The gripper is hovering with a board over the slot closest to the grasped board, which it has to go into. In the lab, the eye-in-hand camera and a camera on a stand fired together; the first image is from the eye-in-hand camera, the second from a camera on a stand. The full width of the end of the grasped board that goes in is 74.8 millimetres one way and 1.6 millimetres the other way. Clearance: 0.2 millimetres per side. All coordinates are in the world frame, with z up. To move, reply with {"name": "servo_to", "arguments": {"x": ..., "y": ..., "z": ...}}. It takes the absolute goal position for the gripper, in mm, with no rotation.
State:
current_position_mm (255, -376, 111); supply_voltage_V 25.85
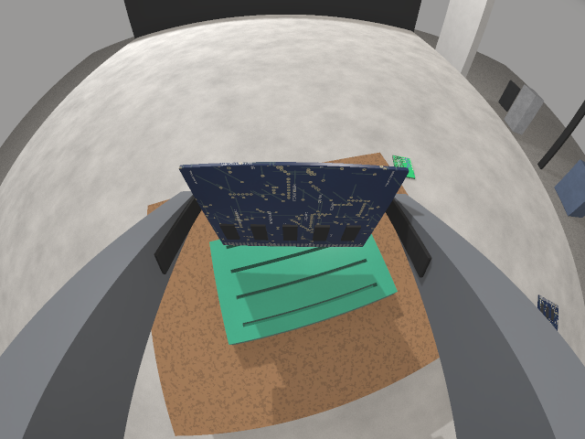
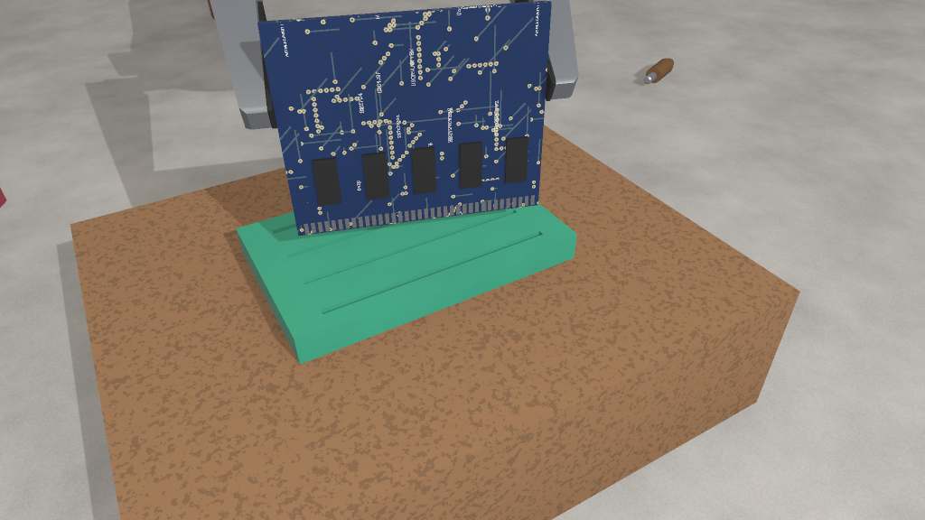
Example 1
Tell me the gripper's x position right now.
255 mm
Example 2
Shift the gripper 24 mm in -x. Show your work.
Now at (255, -376, 111)
Move by (-24, 0, 0)
x: 255 - 24 = 231
y: -376 + 0 = -376
z: 111 + 0 = 111
So: {"name": "servo_to", "arguments": {"x": 231, "y": -376, "z": 111}}
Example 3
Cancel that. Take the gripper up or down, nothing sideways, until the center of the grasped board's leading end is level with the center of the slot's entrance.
{"name": "servo_to", "arguments": {"x": 255, "y": -376, "z": 101}}
